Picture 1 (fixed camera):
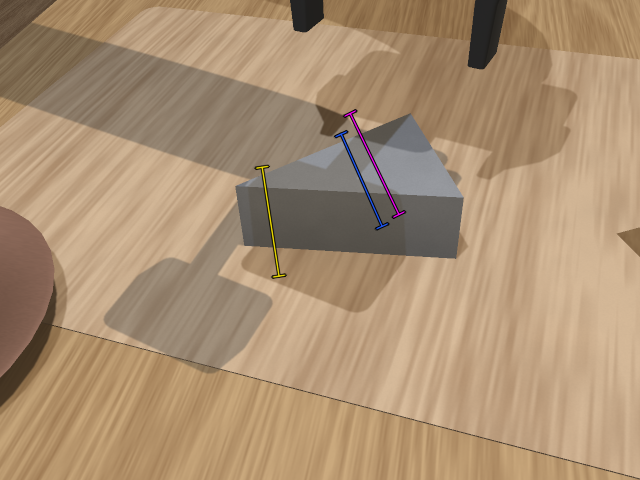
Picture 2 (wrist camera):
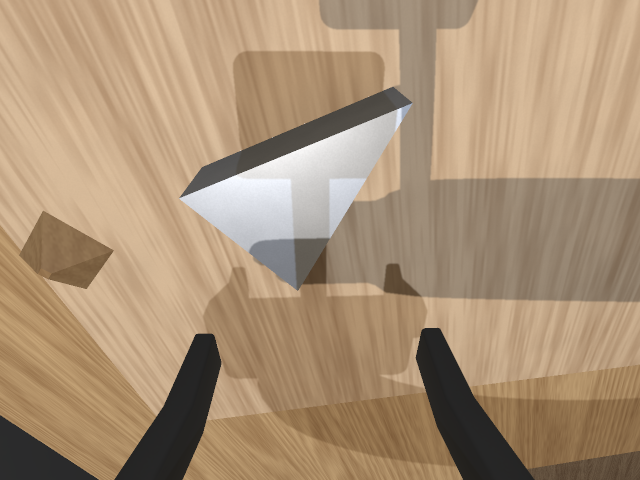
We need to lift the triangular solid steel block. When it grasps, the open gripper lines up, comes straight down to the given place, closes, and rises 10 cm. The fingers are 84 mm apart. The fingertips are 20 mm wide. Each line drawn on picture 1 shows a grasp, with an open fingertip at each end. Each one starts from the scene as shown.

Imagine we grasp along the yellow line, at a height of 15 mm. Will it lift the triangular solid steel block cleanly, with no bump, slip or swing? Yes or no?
No

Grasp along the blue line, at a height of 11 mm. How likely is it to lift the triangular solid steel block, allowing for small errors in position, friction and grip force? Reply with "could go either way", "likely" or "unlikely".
unlikely
